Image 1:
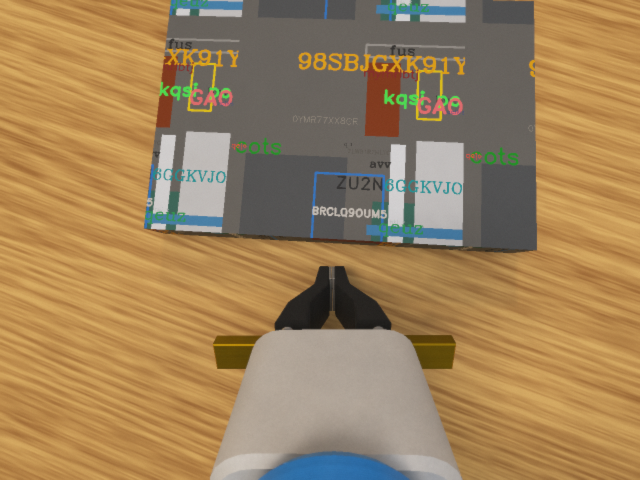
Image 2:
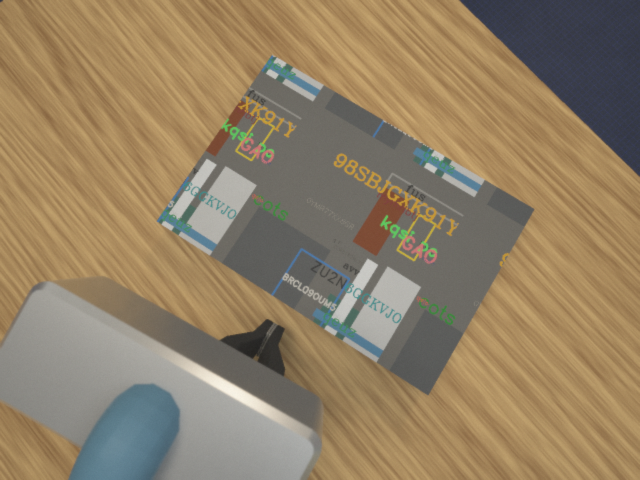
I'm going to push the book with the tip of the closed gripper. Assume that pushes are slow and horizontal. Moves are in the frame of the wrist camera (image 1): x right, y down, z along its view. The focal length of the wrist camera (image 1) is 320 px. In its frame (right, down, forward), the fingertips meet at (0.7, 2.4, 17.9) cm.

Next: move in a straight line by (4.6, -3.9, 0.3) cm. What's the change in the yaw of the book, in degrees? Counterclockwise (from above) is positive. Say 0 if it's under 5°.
15

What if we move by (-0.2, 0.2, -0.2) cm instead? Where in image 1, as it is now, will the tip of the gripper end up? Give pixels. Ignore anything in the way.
(327, 286)

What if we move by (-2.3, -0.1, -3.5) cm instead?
(283, 290)

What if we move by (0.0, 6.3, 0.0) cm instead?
(331, 394)

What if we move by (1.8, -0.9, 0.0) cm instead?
(364, 266)

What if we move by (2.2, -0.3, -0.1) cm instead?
(370, 276)
